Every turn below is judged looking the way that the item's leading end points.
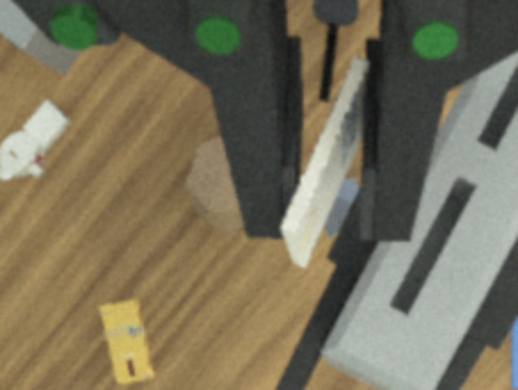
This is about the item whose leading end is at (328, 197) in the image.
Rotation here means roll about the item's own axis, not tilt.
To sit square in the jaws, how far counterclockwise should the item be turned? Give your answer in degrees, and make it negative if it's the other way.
22.4
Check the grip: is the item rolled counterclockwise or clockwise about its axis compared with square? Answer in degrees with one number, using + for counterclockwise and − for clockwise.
-22.4
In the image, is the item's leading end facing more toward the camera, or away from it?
away
